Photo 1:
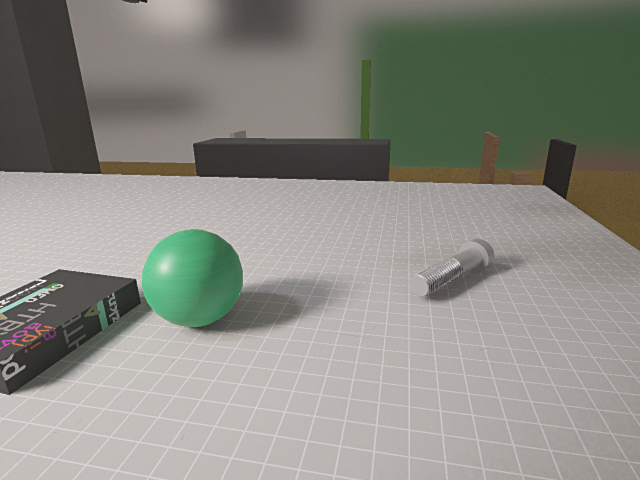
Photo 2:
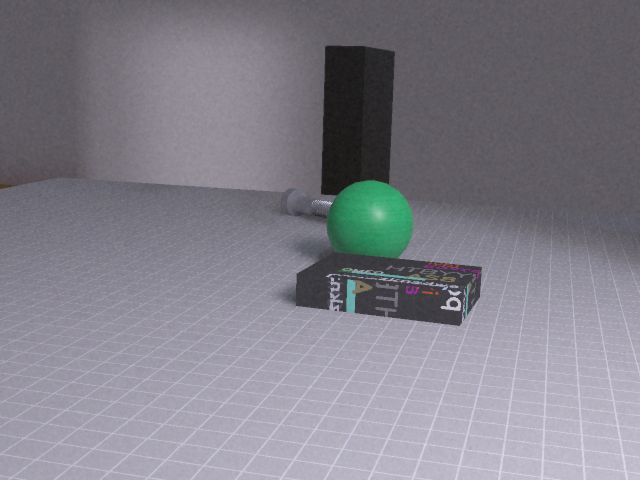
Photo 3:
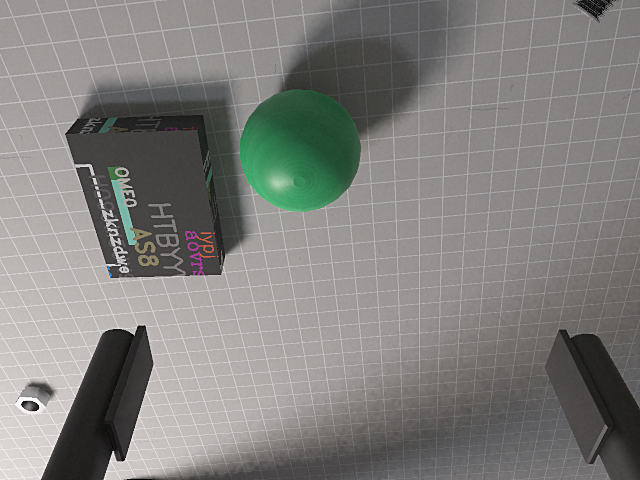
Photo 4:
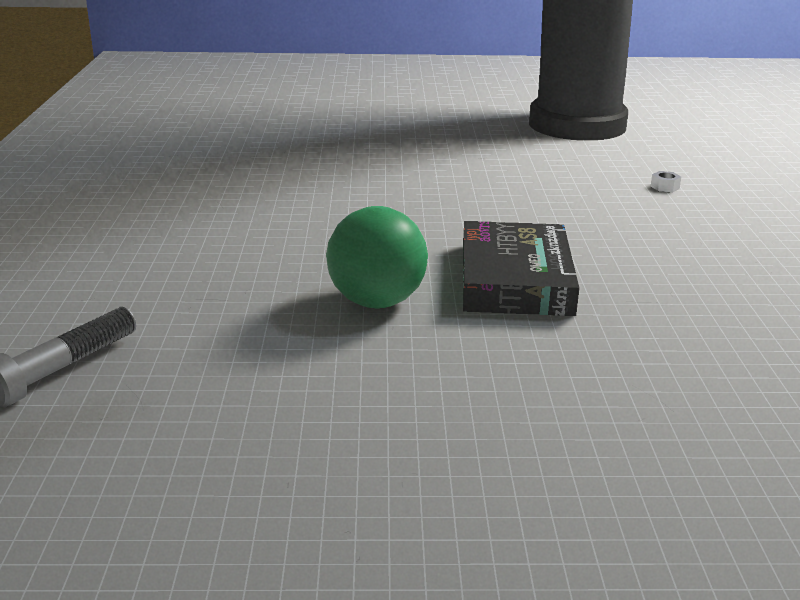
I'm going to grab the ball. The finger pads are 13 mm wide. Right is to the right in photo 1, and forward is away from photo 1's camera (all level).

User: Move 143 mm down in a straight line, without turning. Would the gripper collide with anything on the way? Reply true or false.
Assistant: false
